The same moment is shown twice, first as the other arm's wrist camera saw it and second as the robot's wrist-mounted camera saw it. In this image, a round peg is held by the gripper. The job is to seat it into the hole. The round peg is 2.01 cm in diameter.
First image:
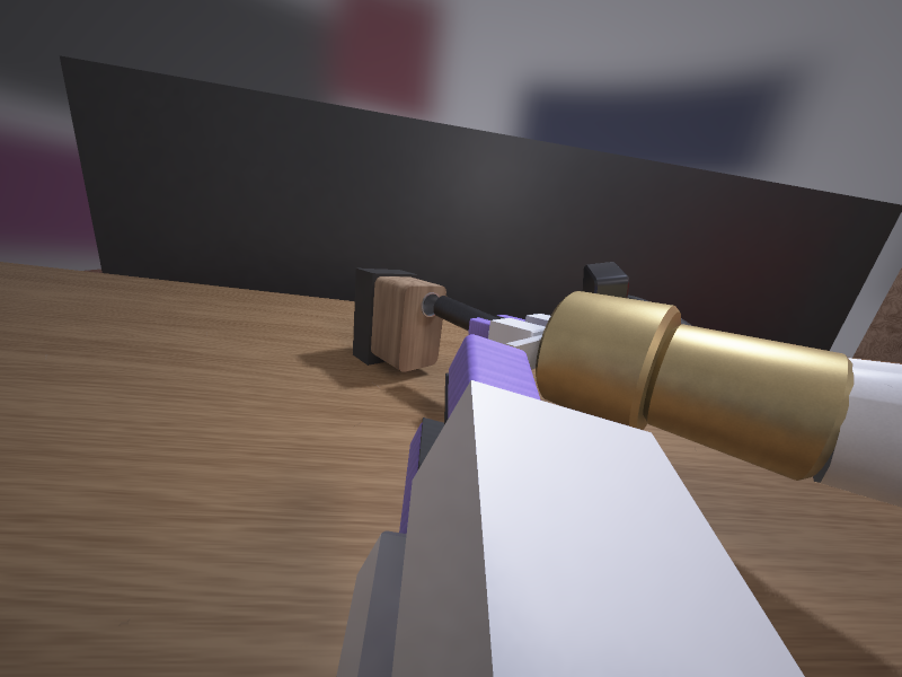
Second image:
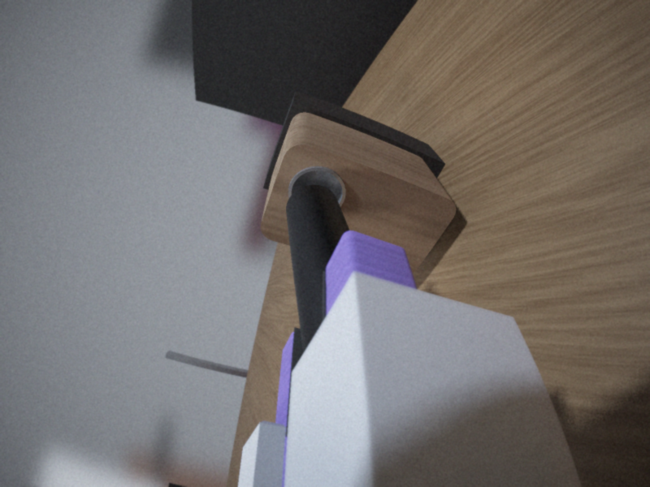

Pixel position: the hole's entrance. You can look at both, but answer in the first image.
(431, 305)
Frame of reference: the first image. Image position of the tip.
(441, 306)
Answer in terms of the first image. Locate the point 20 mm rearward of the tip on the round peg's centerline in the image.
(457, 313)
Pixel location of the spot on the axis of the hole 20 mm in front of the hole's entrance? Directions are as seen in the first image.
(446, 310)
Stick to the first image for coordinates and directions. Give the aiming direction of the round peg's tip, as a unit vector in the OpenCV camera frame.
[-0.73, -0.38, 0.57]
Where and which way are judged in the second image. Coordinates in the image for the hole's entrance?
(316, 193)
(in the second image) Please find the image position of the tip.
(312, 208)
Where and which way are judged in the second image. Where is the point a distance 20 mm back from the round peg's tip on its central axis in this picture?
(319, 238)
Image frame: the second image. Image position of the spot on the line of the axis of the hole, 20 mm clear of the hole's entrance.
(317, 220)
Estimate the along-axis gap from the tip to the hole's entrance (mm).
13.0
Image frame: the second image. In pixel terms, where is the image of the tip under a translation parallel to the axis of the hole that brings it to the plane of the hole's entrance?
(312, 192)
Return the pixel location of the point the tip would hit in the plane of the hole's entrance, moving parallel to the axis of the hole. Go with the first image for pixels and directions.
(432, 302)
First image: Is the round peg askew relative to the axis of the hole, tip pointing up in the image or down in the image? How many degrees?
4° up
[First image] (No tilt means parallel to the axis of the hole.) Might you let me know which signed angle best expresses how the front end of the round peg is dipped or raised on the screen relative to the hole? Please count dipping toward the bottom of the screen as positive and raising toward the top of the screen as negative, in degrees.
-4°
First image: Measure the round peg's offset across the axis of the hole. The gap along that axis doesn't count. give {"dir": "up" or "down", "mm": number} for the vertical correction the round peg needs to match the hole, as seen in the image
{"dir": "down", "mm": 2.0}
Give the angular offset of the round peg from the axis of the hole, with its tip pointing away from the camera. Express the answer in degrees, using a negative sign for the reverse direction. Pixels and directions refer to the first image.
-6
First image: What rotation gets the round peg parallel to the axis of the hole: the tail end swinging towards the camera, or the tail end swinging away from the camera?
Towards
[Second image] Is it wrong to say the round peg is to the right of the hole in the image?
Yes
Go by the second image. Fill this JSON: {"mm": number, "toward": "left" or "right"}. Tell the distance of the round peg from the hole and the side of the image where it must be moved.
{"mm": 1.9, "toward": "right"}
